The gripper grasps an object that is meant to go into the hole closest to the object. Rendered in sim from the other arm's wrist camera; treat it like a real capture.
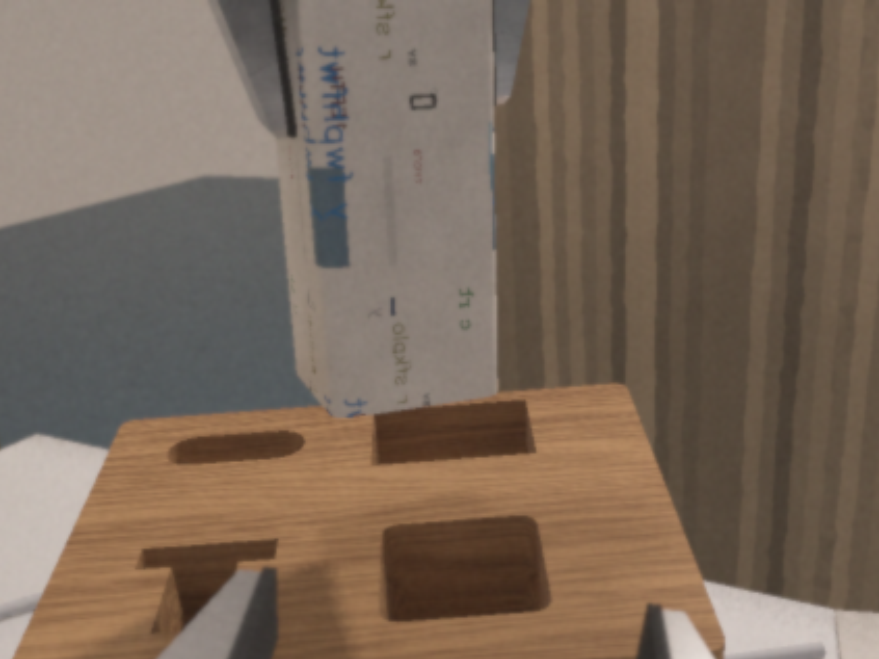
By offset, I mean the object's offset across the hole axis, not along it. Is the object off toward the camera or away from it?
away
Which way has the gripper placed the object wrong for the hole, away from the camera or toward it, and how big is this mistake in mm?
Away from the camera, 13.6 mm.
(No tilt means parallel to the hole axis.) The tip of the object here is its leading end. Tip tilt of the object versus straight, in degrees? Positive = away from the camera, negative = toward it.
-8°
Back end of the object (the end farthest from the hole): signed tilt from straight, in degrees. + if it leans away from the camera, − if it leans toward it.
8°
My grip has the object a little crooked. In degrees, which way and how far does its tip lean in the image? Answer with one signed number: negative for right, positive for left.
3°
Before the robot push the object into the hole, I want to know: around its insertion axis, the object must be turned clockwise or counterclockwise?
Clockwise
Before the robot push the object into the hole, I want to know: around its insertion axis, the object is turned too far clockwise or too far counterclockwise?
Too far counterclockwise
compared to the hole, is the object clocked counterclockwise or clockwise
counterclockwise
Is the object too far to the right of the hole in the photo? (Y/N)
N
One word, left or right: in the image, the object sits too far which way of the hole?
left
